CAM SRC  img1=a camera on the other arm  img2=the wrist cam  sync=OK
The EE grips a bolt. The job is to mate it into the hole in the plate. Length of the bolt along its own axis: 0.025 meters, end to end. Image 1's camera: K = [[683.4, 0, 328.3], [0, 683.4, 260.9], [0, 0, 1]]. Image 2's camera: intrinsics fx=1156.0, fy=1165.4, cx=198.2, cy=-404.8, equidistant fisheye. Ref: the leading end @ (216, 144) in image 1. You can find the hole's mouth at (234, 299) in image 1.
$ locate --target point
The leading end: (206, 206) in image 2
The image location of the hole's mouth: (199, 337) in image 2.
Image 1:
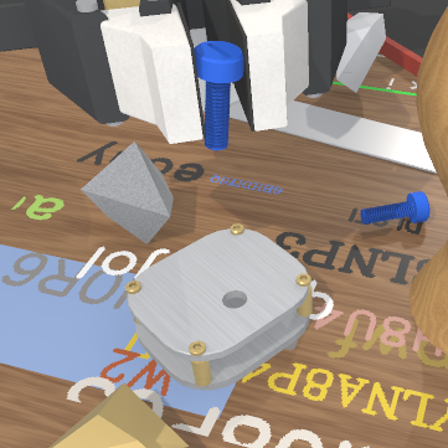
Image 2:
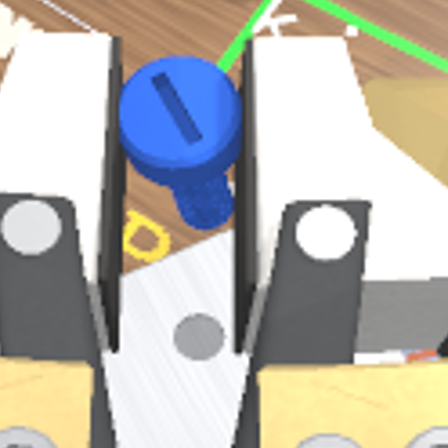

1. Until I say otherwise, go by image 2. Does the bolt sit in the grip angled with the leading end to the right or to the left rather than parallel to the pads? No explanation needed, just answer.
right
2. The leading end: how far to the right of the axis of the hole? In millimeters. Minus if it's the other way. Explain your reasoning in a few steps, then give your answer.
Leading end at (206, 206), hole at (199, 337)
Gap along the axis ≈ 54.8 mm
Pushed straight in, it lands at (196, 337)
Its miss has a component of 2.6 px to the left
Scale that way ≈ 6.89 px/mm
Offset = 2.6 / 6.89 = 0.4 mm
=> -0.4
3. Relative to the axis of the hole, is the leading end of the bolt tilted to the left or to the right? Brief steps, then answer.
Leading end at (206, 206)
20 mm back along its center line: (182, 129)
If it were straight, that would be at (212, 127)
The difference has a component of 29.6 px to the left
At about 10.96 px/mm, that's 29.6 / 10.96 = 2.7 mm
Its tail end leans asin(2.7 / 20) = 8° that way, so its leading end points to the right
=> right
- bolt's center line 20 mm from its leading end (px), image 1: (218, 69)
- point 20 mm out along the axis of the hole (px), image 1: (228, 250)
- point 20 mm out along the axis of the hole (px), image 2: (202, 299)
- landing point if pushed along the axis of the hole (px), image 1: (236, 298)
